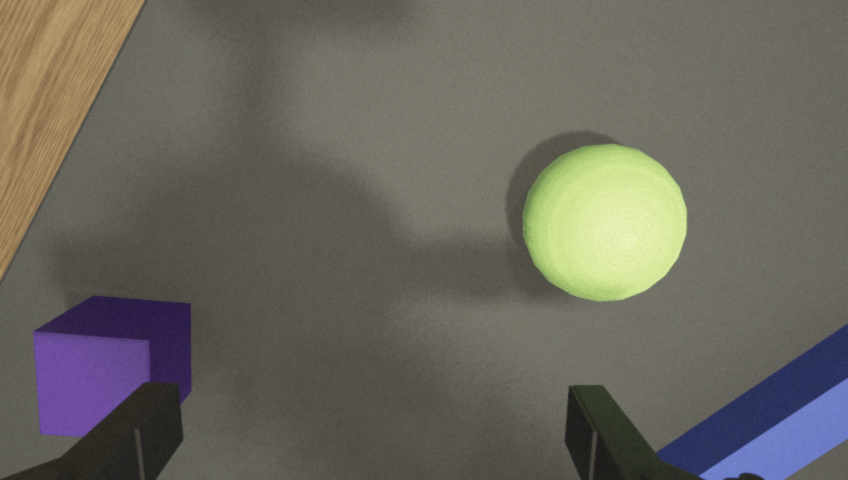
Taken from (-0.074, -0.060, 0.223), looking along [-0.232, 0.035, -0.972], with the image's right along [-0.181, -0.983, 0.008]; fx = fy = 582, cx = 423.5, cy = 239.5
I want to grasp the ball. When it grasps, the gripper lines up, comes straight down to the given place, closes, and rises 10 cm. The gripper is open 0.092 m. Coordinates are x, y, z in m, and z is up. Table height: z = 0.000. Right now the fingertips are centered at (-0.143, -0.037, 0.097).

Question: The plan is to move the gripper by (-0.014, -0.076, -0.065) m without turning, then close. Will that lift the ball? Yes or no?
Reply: No
